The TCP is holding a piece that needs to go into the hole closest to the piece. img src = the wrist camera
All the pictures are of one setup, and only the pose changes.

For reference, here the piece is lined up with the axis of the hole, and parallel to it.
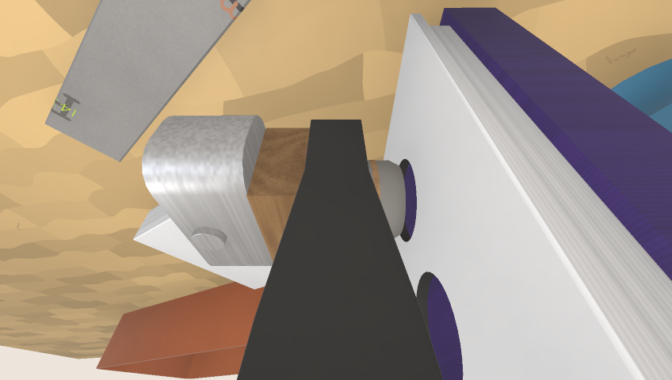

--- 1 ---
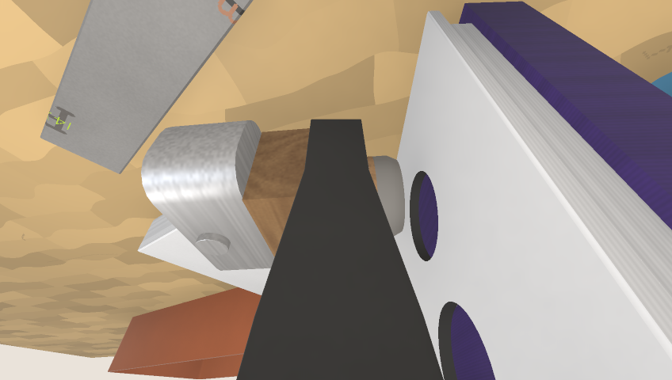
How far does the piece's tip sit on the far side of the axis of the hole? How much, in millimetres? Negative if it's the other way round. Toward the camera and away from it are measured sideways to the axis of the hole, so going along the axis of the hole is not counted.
4.2
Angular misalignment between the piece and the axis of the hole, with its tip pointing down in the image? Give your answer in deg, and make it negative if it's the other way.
-2
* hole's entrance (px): (421, 215)
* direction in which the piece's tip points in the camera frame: [1.00, -0.06, -0.06]
